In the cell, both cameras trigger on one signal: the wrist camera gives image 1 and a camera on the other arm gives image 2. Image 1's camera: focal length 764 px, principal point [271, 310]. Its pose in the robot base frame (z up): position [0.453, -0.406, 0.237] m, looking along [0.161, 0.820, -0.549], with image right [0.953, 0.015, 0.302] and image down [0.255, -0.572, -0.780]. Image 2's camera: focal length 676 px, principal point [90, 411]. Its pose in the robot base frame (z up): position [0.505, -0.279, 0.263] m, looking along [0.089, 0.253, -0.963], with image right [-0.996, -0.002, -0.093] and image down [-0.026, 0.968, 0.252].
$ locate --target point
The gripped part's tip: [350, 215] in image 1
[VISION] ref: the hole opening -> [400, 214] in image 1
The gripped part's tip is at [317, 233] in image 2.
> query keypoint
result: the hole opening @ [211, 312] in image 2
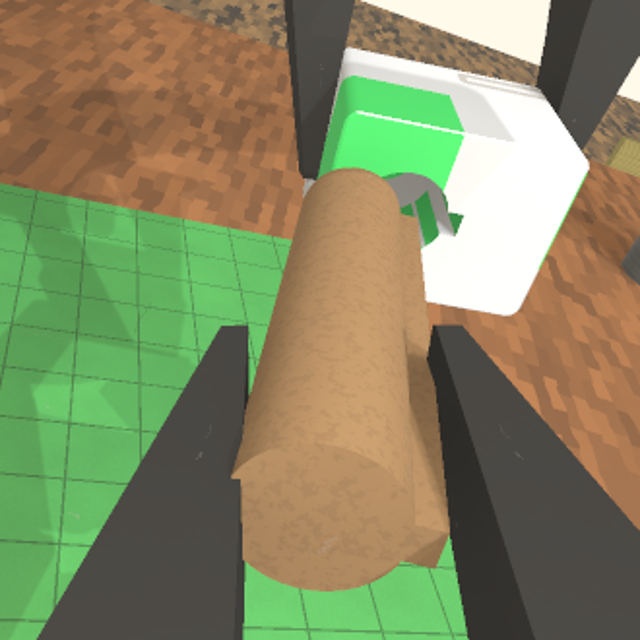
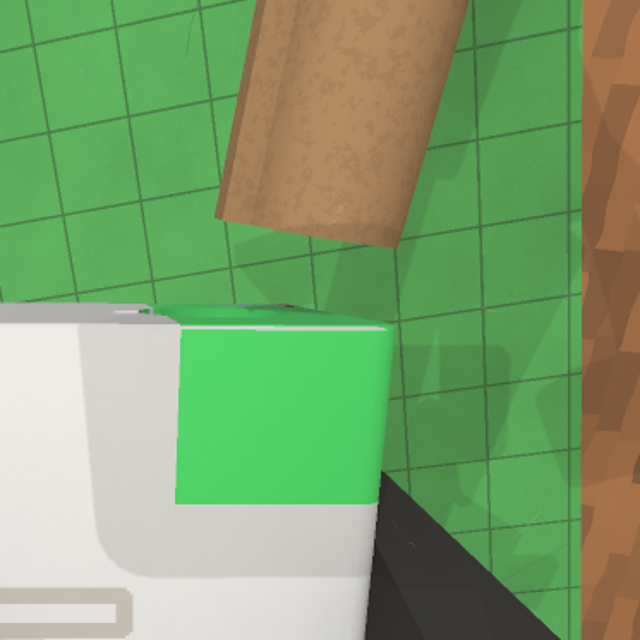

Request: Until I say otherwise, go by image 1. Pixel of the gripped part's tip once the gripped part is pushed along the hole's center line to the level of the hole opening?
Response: [347, 190]
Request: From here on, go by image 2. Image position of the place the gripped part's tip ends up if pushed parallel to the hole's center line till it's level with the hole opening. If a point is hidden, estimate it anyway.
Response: [311, 314]
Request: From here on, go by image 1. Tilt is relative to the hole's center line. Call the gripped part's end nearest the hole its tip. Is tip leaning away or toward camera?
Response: away
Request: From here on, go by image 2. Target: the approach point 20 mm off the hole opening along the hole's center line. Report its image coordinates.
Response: [218, 144]
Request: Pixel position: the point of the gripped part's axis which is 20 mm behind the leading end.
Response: [362, 48]
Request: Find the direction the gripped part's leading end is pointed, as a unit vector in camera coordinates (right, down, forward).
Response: [-0.14, 0.93, 0.34]
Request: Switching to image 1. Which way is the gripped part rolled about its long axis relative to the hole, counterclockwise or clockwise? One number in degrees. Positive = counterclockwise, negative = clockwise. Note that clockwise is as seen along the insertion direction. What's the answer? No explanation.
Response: 1
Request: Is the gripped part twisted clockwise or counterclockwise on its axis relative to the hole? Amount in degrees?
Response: Counterclockwise, 1°
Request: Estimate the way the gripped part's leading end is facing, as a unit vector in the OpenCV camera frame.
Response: [0.13, -0.47, 0.87]
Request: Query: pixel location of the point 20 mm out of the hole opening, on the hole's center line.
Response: [412, 271]
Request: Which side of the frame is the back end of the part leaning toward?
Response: Left
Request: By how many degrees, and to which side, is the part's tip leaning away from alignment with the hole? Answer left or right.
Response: 4 degrees, right
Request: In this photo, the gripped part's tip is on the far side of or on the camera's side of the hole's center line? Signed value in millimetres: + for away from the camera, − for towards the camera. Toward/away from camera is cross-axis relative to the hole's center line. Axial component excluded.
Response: -7.5
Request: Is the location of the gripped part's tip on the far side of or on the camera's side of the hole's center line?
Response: Camera's side
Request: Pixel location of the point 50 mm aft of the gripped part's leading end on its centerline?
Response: [334, 354]
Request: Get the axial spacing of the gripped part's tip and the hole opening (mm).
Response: 9.6 mm
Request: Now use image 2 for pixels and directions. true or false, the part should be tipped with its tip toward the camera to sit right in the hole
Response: true
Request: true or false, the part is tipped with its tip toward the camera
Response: false
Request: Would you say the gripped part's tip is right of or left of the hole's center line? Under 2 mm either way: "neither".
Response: Right
